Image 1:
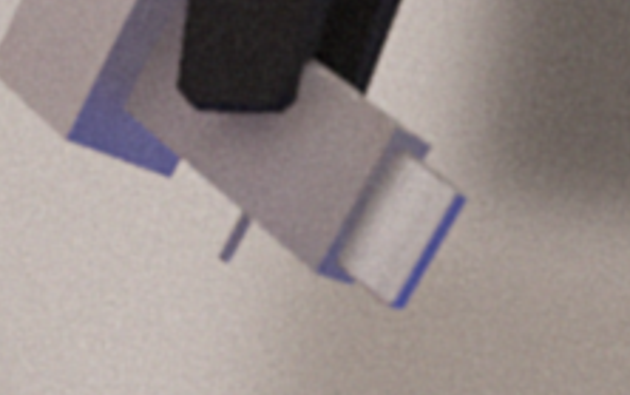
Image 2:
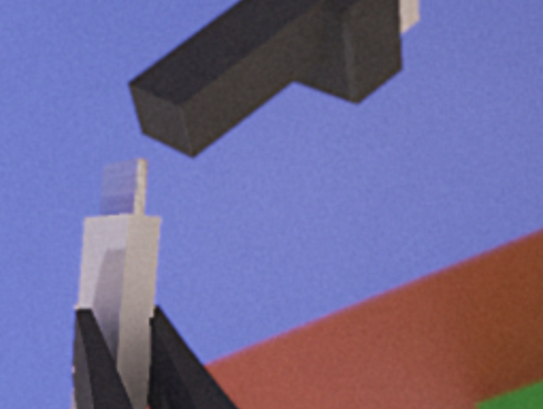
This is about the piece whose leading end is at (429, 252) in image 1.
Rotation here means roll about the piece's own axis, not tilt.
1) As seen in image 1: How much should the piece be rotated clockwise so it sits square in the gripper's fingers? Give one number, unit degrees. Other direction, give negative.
+13.3
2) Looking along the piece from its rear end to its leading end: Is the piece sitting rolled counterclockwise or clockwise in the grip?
Clockwise
